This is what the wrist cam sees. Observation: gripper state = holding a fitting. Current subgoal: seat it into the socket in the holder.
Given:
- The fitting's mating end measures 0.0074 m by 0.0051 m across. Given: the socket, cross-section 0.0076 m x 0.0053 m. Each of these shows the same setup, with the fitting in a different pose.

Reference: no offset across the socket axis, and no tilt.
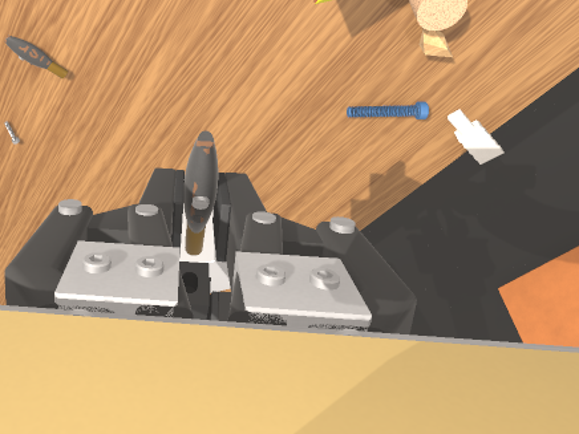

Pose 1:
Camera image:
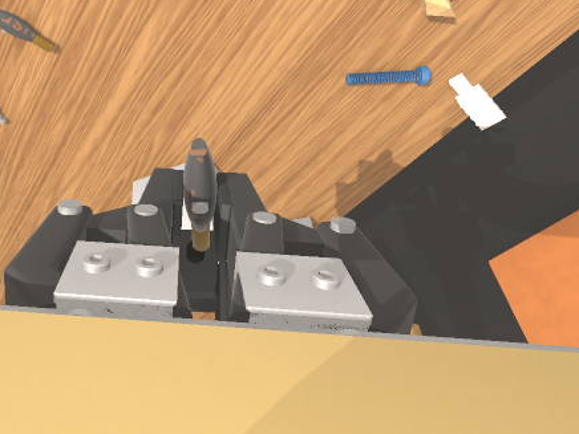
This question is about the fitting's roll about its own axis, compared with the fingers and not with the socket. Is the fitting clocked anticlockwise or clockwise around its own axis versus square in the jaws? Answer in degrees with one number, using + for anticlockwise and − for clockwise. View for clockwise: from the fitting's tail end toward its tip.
+2
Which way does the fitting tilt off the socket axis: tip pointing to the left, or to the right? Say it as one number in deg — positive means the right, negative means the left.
+4
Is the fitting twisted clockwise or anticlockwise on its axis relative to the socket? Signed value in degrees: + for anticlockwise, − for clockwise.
0
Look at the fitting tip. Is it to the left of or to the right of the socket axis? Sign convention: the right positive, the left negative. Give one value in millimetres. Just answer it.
+1.3
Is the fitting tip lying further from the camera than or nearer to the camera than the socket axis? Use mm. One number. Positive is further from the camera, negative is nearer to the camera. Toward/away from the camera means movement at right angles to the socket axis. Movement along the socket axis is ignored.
+1.7

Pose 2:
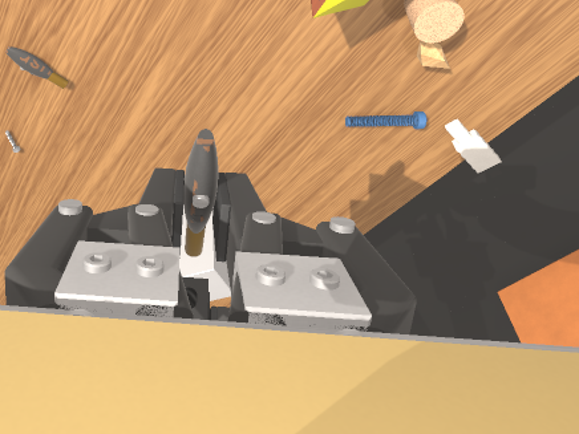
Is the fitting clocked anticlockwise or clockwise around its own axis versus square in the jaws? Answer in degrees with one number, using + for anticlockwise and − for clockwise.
0
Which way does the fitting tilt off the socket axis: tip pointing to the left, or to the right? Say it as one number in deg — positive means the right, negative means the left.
0
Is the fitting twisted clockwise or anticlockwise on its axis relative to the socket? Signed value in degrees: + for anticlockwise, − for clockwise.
0
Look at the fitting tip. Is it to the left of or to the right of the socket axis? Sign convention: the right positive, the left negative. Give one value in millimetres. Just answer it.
-0.3
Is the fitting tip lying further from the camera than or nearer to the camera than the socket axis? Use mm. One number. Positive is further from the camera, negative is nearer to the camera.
+2.1

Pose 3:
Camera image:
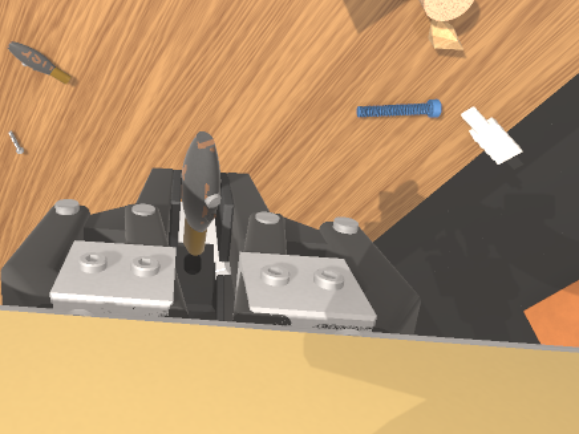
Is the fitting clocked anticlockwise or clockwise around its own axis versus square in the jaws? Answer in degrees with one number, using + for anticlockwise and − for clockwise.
+29
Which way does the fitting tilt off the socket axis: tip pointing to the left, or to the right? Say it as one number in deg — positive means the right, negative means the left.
-2
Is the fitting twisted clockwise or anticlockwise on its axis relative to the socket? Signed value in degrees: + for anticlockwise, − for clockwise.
+29
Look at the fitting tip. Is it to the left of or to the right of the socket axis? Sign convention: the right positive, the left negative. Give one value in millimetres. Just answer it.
+0.1
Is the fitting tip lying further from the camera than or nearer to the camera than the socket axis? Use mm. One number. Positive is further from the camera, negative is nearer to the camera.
+0.1

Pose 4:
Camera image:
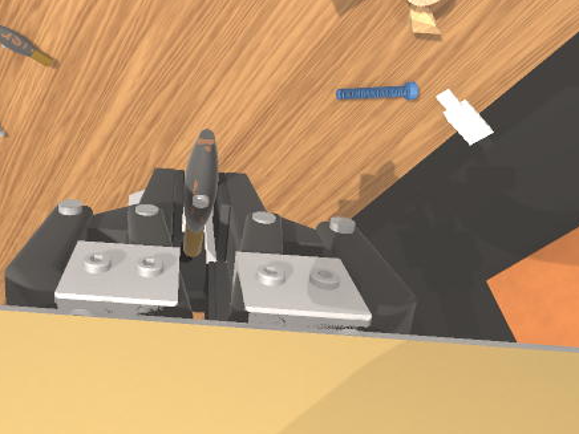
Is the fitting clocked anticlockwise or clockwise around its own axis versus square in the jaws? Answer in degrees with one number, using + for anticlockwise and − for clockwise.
0
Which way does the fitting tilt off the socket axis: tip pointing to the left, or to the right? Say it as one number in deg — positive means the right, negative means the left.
-1
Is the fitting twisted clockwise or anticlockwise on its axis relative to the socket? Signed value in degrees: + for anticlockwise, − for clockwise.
-2
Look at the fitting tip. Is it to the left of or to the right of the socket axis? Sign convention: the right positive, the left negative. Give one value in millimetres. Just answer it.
+2.0
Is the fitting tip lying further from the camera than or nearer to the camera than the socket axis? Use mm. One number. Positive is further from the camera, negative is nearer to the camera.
-4.0

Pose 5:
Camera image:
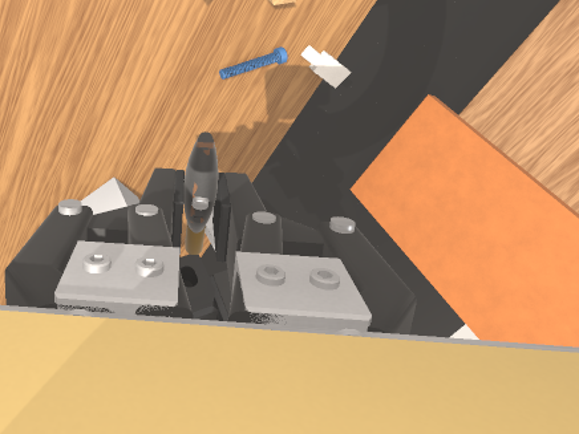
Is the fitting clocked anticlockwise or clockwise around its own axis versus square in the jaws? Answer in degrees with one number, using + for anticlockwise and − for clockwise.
0
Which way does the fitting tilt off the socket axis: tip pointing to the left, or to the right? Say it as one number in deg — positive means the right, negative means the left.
0
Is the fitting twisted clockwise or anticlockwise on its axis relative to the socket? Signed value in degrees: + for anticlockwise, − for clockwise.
-24
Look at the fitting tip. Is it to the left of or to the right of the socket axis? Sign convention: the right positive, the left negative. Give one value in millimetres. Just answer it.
+0.6
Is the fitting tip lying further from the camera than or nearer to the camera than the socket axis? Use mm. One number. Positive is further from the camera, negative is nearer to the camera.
-1.1

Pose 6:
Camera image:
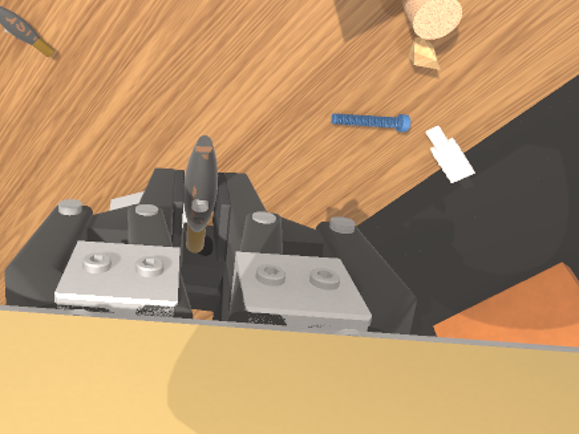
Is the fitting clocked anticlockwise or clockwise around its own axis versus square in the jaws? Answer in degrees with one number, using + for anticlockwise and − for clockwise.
0
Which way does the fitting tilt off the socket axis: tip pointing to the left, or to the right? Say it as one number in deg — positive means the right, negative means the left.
+6
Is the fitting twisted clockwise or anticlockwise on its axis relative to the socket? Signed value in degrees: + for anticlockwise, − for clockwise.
0
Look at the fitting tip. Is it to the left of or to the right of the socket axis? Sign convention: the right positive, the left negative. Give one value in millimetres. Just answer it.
-2.8
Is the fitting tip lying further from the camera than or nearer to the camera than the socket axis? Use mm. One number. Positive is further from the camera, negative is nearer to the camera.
-2.2

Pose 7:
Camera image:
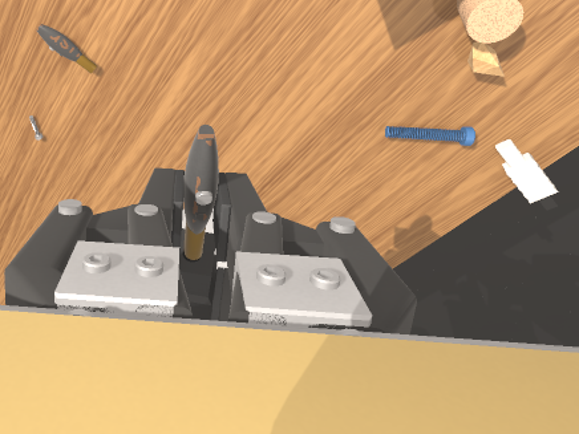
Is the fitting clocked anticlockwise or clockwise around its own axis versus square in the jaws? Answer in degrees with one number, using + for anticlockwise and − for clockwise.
+6
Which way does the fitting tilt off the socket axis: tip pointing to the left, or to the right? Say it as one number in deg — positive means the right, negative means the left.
0
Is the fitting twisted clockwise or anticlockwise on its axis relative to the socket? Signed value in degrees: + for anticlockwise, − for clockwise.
+12
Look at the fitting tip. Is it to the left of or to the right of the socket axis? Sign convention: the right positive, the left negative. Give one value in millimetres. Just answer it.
0.0
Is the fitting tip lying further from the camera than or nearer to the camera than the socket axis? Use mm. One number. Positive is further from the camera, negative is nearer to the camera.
0.0
